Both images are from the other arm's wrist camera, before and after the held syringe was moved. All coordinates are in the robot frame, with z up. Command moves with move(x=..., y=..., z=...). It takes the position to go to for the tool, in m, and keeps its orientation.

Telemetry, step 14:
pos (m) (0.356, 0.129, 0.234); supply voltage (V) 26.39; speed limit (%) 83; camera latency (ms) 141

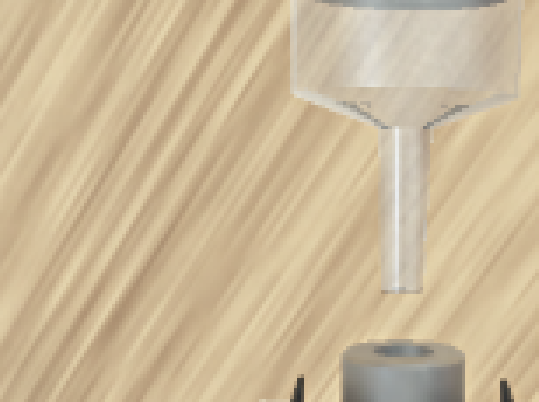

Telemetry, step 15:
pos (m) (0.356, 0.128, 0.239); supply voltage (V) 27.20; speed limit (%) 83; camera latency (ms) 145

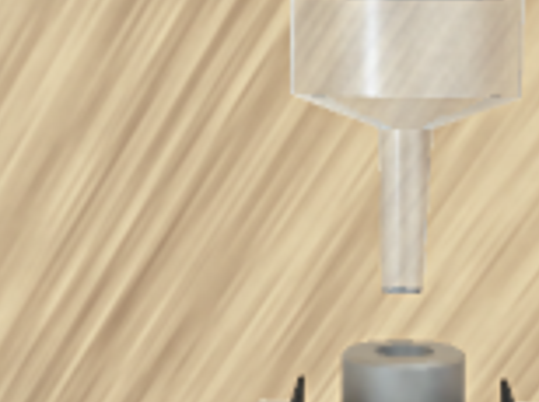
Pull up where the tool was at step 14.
(0.356, 0.129, 0.234)

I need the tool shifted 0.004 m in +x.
move(x=0.360, y=0.128, z=0.239)
